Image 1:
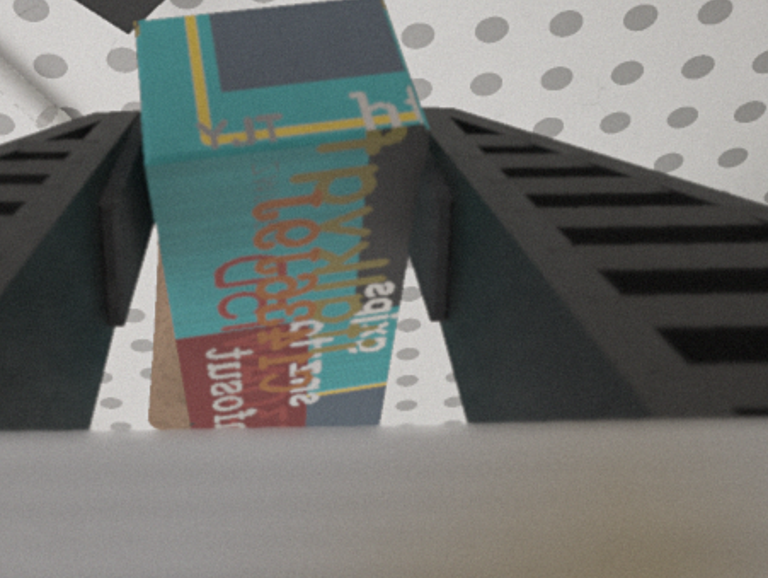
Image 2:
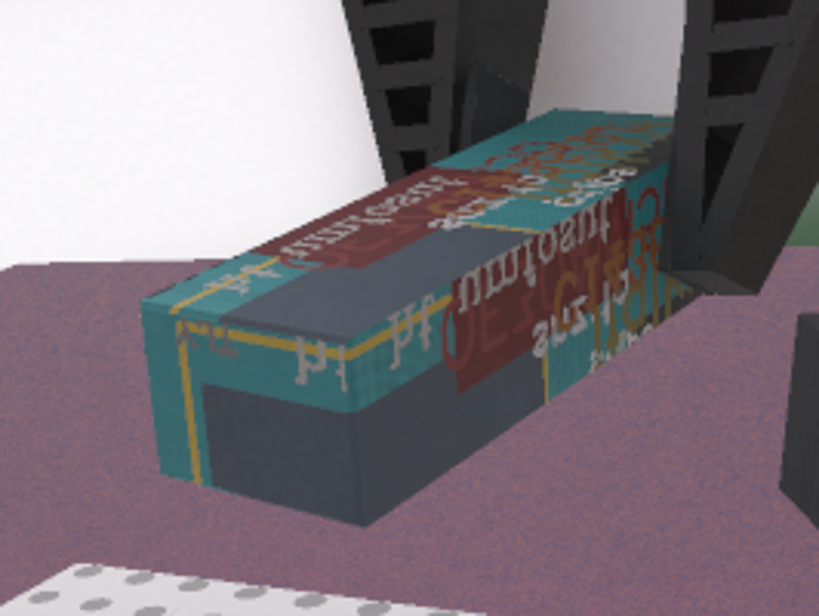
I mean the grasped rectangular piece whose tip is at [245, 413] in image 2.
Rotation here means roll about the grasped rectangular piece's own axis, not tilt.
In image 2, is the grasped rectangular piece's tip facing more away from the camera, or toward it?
Toward
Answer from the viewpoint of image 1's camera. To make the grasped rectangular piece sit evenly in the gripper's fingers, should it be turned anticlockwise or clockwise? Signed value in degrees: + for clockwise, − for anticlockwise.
+8
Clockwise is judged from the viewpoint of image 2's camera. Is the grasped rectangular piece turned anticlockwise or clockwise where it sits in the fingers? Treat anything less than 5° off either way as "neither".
Clockwise
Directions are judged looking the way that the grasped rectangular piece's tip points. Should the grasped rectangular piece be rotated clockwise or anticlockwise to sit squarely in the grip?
Clockwise
